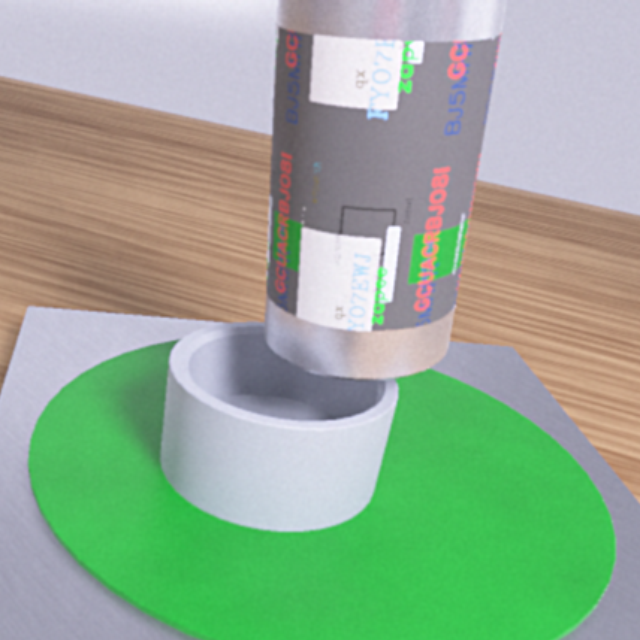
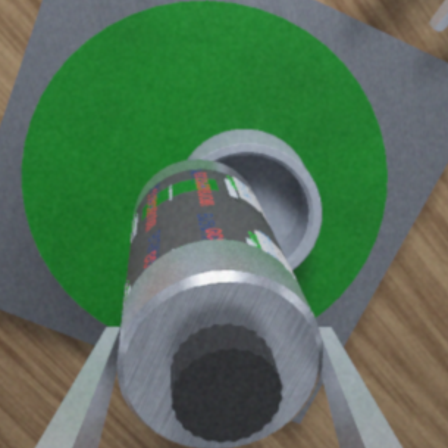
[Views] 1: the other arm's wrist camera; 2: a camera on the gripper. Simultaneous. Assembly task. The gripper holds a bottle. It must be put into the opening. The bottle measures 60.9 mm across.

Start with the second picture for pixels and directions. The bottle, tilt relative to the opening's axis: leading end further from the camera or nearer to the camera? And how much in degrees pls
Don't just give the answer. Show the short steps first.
If it were straight, the bottle would be seen about 19° from end-on
It's seen about 22° from end-on
Its rear end leans 22 - 19 = 3° further from the camera, so its leading end points nearer to the camera
=> 3° nearer
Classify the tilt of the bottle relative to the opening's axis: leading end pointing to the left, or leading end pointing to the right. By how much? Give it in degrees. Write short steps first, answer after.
Leading end at [196, 218]
50 mm back along its center line: [204, 264]
If it were straight, that would be at [192, 259]
The difference has a component of 12.3 px to the right
At about 2.48 px/mm, that's 12.3 / 2.48 = 5.0 mm
Its rear end leans asin(5.0 / 50) = 6° that way, so its leading end points to the left
=> 6° left
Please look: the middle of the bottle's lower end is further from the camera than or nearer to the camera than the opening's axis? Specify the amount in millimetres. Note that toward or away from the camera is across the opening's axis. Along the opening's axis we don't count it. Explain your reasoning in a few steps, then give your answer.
The second picture: leading end at [196, 218], opening at [246, 217]
The first picture: leading end at [354, 341], opening at [284, 369]
Let g be the gap along the axis, d the offset away from the second picture's camera, and s the offset to the right in the second picture
s ≈ -24.8 mm
In the second picture it looks -2.8 mm out along the axis: 0.33 g + 0.94 d + 0.12 s = -2.8
In the first picture it looks 13.2 mm out along the axis: 0.9 g + 0.35 d - 0.26 s = 13.2
Solving: g = 8.6 mm, d = -2.8 mm
=> 2.8 mm nearer
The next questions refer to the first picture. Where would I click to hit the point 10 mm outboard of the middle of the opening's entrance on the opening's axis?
[289, 341]
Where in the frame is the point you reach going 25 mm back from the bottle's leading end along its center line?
[362, 269]
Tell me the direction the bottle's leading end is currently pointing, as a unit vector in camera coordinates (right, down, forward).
[-0.02, 0.84, 0.54]
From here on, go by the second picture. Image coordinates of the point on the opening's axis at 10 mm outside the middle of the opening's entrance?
[247, 224]
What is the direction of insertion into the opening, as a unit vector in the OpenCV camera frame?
[0.00, -0.27, 0.96]
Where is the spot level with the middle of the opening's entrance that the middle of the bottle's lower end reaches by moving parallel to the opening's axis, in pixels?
[197, 212]
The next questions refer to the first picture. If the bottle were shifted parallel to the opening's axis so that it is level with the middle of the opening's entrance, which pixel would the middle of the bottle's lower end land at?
[349, 363]
